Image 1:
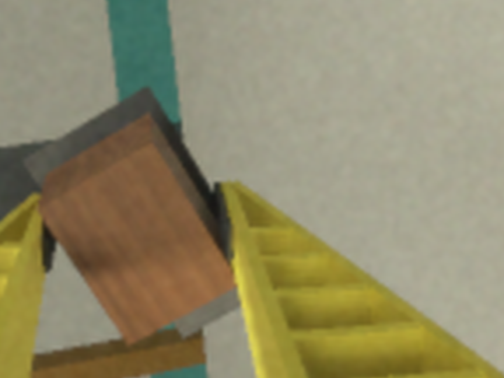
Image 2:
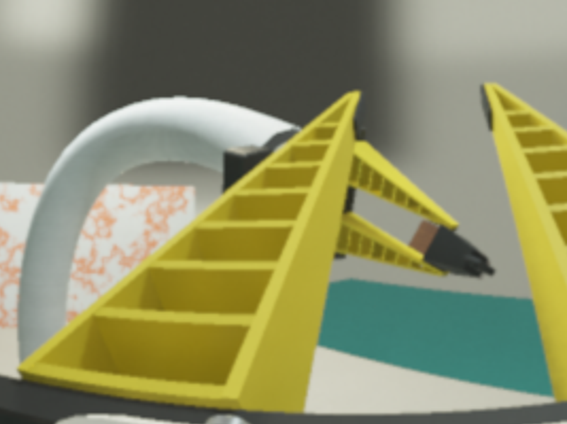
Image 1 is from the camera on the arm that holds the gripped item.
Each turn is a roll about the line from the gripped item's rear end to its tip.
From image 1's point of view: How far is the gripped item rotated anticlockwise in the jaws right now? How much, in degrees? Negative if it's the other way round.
27
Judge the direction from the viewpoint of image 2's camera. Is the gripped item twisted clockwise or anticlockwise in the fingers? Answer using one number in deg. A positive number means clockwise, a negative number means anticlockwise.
27
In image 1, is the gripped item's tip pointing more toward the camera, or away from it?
away
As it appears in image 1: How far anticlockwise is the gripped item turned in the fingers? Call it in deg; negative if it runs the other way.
27
